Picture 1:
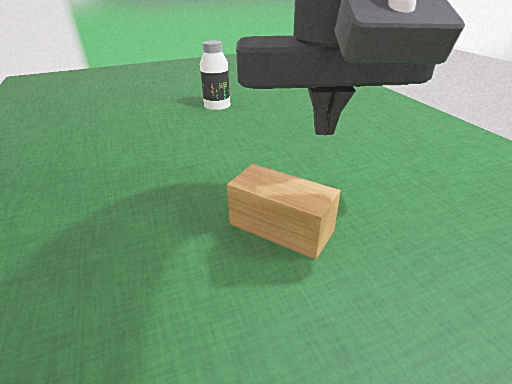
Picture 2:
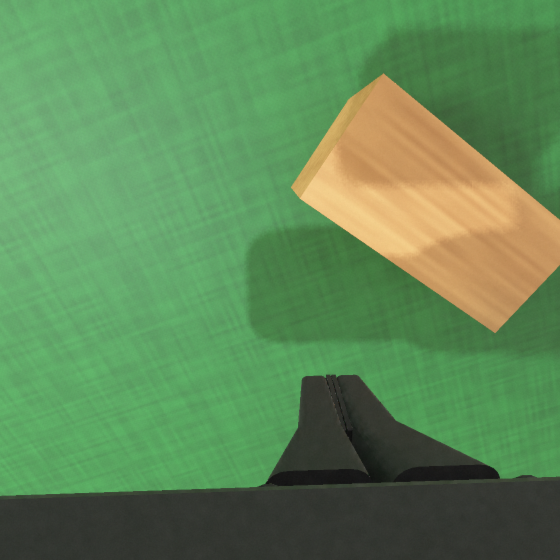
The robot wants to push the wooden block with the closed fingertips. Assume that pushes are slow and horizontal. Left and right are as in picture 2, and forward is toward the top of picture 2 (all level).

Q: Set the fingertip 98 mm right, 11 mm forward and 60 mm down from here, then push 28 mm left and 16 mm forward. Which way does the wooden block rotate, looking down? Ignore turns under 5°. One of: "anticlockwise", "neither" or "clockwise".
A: neither
